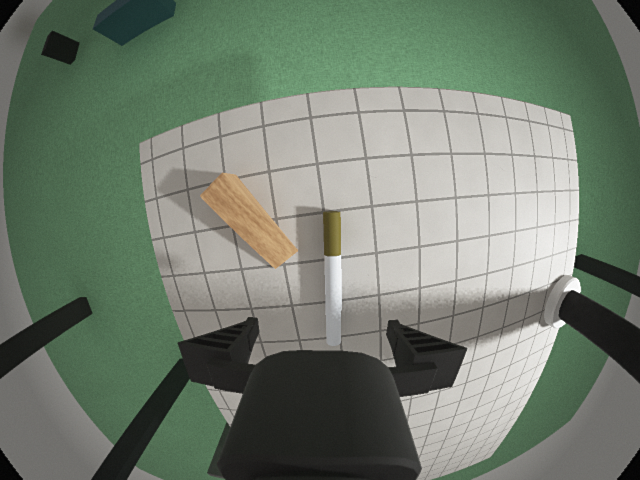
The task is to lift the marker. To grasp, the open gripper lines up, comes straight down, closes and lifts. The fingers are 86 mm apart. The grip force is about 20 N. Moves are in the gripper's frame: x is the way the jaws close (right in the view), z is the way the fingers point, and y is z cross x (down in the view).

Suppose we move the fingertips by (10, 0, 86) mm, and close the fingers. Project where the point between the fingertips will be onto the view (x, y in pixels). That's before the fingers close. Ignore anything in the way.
(333, 281)

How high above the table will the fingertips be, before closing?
5 mm

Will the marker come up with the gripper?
Yes
